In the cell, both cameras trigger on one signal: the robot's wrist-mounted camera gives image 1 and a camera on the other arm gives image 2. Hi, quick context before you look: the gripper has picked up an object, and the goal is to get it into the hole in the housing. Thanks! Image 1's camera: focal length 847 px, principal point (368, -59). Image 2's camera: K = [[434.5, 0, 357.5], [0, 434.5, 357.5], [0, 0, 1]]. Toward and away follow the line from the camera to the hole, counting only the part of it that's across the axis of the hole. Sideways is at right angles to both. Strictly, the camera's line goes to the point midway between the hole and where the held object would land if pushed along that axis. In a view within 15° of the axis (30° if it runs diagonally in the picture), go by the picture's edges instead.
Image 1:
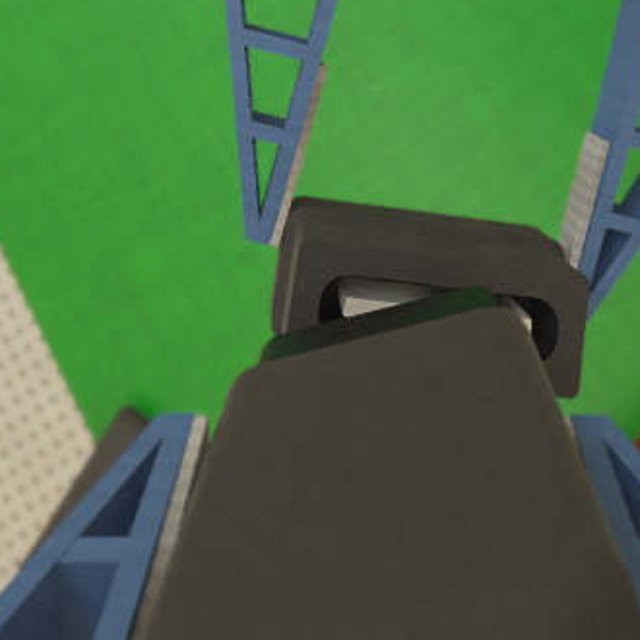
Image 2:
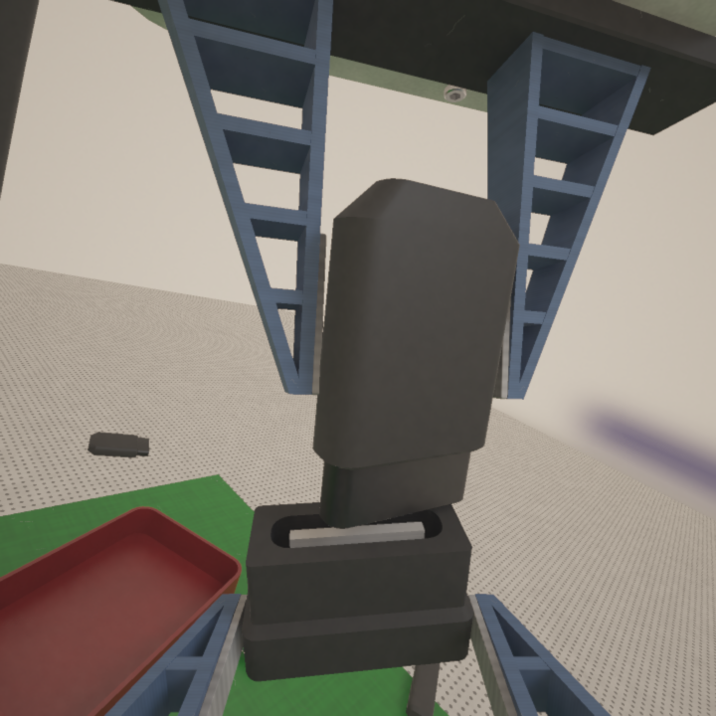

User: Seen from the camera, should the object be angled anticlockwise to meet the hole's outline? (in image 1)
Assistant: No

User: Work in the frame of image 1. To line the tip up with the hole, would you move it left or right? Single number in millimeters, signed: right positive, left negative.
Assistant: 7.0

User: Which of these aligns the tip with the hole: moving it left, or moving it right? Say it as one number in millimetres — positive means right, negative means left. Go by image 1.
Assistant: 7.0

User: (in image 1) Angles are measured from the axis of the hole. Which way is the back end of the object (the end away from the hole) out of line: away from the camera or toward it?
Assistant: Away from the camera

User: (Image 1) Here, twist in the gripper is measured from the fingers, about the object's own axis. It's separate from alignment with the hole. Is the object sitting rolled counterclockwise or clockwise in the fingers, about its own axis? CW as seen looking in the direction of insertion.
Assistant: Counterclockwise
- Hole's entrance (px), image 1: (440, 319)
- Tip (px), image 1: (382, 339)
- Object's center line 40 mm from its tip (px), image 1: (384, 595)
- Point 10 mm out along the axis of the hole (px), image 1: (457, 348)
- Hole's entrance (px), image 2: (357, 526)
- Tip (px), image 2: (395, 504)
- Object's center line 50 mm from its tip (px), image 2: (435, 209)
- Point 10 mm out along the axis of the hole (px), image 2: (358, 476)
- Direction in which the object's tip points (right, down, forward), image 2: [-0.11, 0.97, 0.20]
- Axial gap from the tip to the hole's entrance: 2.2 mm
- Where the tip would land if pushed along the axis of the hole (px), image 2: (395, 515)
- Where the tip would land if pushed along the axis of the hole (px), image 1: (380, 333)

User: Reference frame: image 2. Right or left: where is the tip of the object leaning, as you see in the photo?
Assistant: left
